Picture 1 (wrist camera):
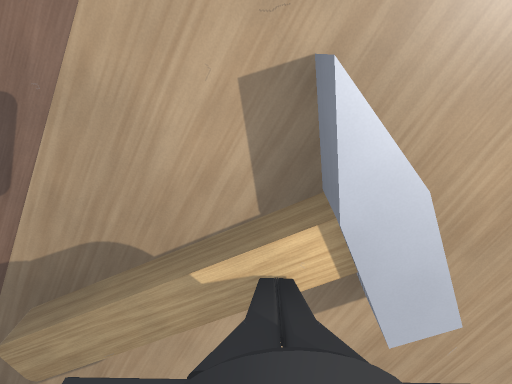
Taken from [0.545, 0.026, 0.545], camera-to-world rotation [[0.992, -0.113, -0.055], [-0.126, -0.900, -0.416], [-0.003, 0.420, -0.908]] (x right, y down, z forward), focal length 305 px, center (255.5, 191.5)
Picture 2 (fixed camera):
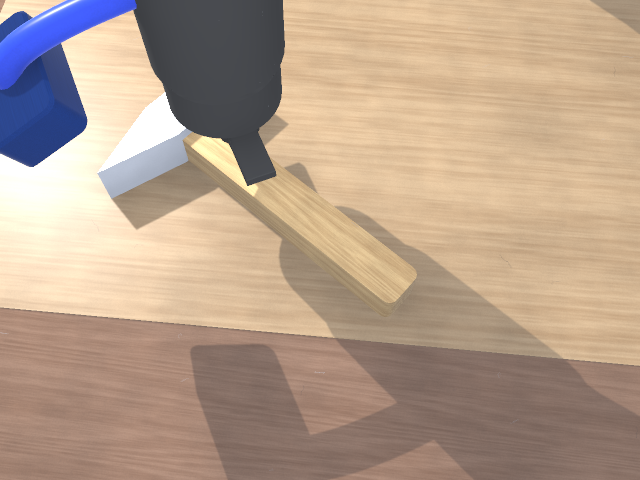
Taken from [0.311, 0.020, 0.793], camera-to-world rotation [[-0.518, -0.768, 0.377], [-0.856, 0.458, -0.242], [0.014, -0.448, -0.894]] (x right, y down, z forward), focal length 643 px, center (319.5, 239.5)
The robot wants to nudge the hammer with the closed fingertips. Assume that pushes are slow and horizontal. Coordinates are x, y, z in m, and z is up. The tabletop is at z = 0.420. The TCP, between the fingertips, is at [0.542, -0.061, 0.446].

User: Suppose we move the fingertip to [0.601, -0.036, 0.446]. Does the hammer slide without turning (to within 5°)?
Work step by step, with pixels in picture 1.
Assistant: The push goes from [276, 281] to [427, 212].
In picture 1, it goes mostly right.
The center of mass is at [360, 236]. Projected to the push's height, it's at [369, 250].
The push's line passes above the center of mass.
Pushing right, above the center of mass, turns it clockwise.
Answer: No.

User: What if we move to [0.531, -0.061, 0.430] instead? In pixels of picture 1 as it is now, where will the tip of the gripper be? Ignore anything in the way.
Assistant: [249, 260]
